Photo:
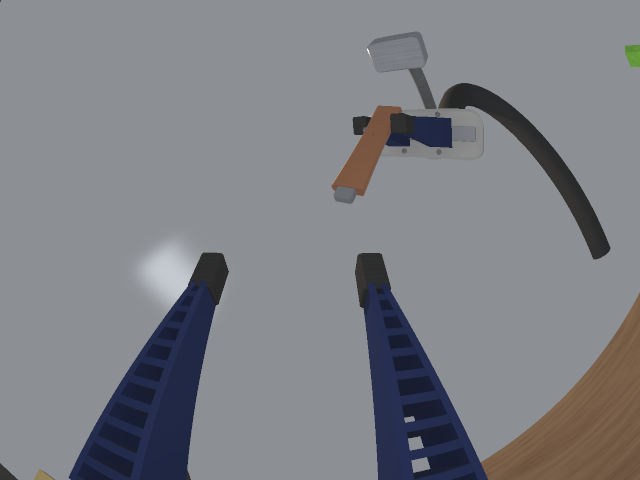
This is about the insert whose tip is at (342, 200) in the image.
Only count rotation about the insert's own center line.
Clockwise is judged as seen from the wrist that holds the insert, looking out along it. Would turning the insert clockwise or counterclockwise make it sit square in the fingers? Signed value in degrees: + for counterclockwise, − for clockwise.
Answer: -9
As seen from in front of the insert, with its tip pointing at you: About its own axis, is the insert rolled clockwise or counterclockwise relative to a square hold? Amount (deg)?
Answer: Clockwise, 9 degrees
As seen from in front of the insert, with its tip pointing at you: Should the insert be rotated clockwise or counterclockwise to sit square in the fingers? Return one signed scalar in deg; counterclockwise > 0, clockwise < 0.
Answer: 9
